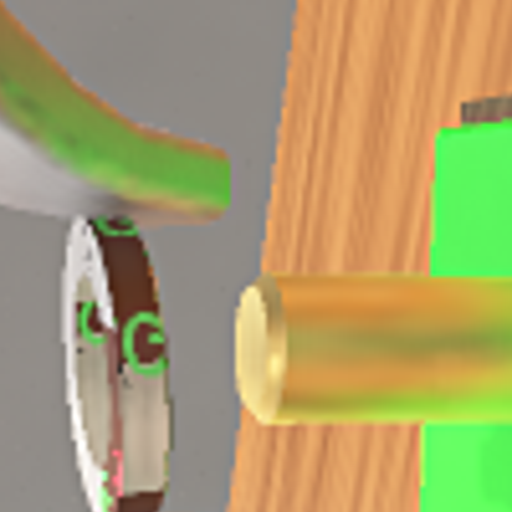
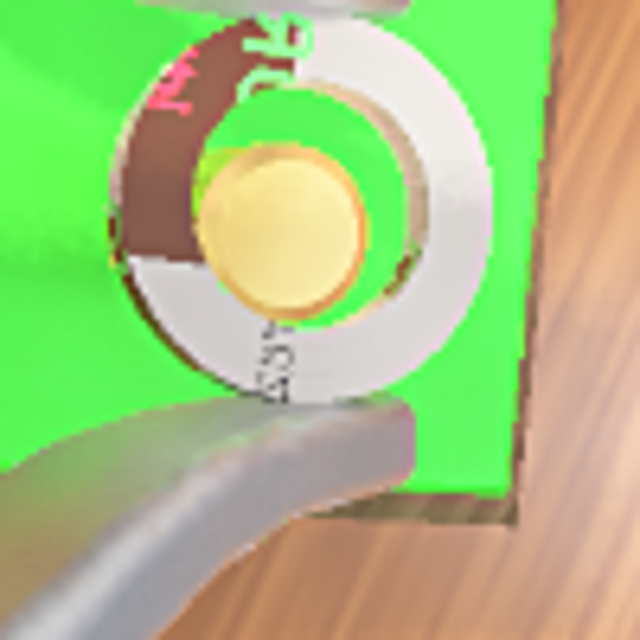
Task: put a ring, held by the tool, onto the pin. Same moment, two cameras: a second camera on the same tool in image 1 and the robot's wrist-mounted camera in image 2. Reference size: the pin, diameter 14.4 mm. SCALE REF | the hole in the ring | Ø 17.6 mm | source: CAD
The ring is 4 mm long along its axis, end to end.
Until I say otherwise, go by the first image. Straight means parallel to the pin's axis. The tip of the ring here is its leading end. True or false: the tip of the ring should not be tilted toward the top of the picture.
True
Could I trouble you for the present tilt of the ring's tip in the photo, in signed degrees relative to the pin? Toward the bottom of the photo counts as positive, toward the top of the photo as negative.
-5°
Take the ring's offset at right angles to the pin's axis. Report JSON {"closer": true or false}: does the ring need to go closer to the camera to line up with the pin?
{"closer": false}
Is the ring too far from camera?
No
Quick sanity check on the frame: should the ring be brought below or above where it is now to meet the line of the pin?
Above
